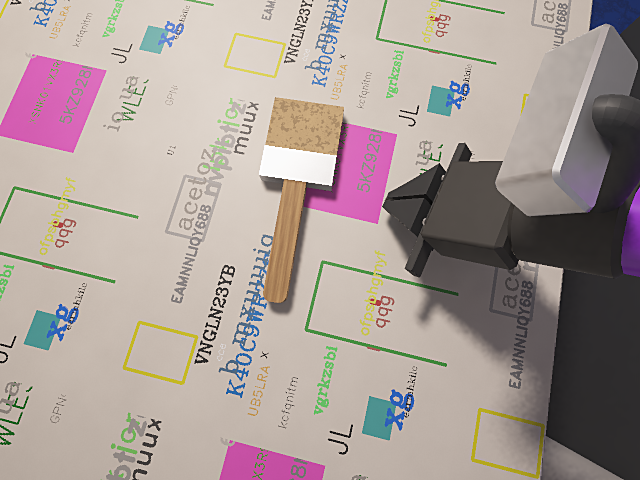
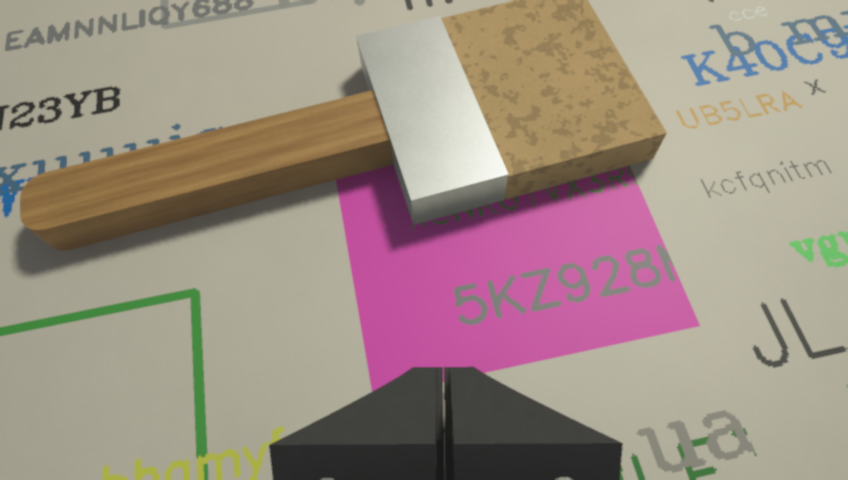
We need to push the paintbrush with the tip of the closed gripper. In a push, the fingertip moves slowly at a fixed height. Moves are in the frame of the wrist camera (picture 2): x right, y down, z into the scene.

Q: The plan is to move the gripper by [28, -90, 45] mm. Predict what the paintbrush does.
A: It slides, and turns counterclockwise by about 25° (seen from above).

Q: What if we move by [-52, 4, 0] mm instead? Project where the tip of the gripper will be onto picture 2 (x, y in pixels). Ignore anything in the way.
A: [212, 407]

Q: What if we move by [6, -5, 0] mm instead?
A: [470, 370]
